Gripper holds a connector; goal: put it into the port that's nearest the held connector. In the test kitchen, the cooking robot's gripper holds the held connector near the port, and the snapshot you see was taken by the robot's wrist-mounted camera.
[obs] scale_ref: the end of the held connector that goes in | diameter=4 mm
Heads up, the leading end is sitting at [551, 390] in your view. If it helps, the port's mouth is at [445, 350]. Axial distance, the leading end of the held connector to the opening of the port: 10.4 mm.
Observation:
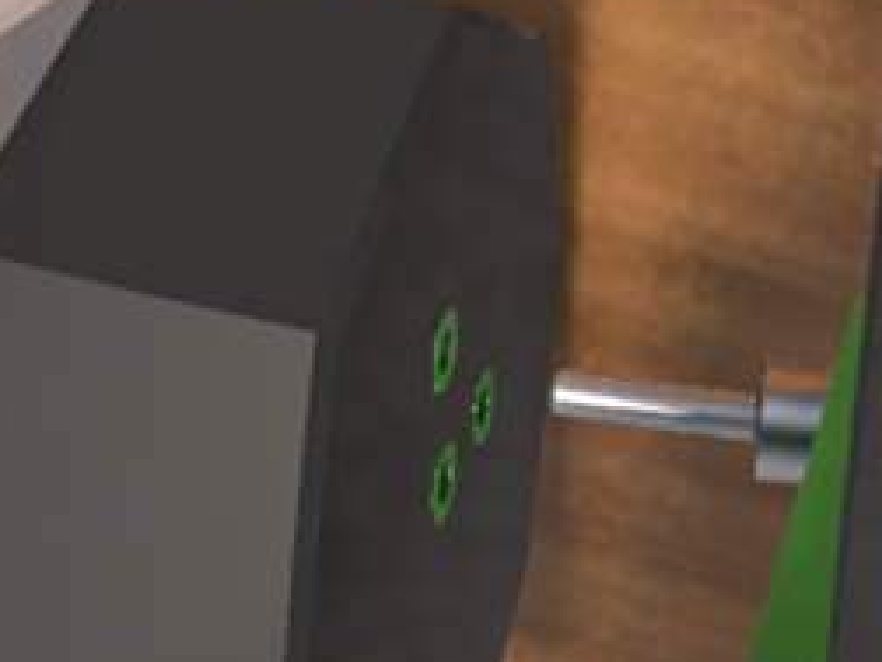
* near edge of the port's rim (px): [439, 349]
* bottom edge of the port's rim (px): [441, 374]
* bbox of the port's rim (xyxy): [438, 327, 452, 374]
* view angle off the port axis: 76.4°
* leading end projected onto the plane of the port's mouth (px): [435, 367]
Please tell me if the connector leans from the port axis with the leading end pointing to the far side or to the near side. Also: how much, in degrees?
4.5° to the near side
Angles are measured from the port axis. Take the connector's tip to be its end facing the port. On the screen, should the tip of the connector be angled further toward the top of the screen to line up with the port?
Yes
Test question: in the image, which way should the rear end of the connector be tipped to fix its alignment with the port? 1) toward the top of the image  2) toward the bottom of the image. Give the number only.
2
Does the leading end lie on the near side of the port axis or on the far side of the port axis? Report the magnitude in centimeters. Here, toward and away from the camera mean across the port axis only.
0.25 cm to the near side
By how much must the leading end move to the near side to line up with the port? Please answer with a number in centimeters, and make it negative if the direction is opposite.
-0.25
